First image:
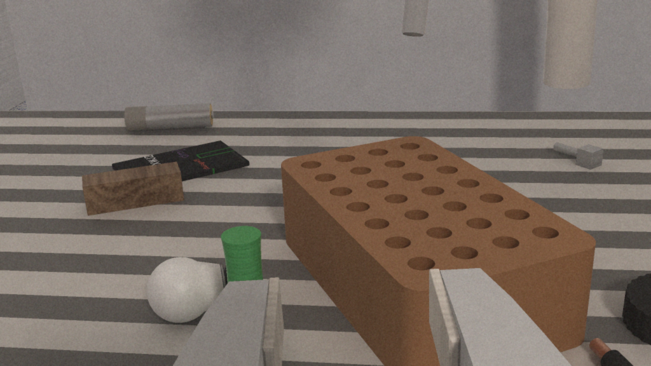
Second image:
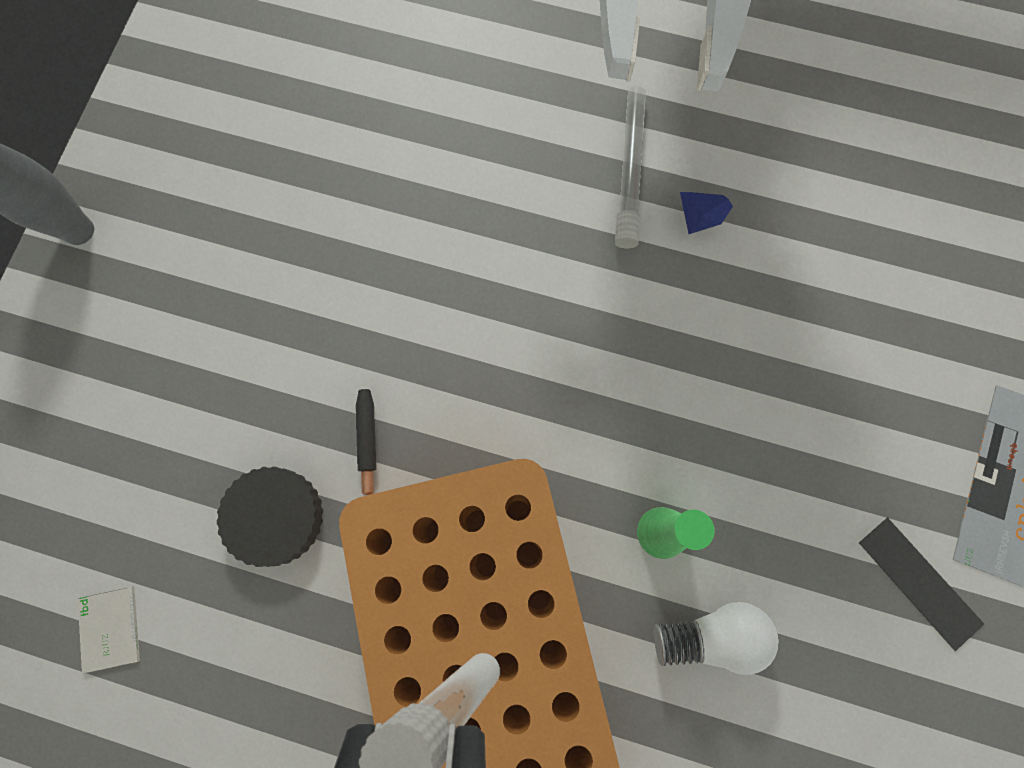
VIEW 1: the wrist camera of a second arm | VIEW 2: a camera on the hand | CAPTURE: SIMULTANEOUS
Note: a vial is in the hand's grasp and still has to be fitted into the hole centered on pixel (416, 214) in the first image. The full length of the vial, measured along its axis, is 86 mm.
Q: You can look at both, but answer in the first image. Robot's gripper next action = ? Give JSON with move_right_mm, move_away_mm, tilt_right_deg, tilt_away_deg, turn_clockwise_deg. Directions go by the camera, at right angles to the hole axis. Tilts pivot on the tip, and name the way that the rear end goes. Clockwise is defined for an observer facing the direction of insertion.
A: {"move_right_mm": 2.1, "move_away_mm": -6.8, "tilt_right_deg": -6, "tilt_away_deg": -1, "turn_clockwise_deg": 0}
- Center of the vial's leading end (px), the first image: [413, 34]
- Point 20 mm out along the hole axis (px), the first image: [417, 171]
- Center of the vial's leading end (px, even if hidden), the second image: [483, 670]
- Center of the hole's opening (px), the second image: [493, 615]
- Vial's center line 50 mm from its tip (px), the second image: [445, 711]
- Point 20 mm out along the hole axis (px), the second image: [491, 621]
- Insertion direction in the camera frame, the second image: [0.01, 0.23, 0.97]
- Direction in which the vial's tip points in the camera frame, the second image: [0.11, 0.24, 0.96]
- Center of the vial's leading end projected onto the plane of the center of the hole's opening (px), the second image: [493, 635]
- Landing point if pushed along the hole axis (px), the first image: [411, 207]
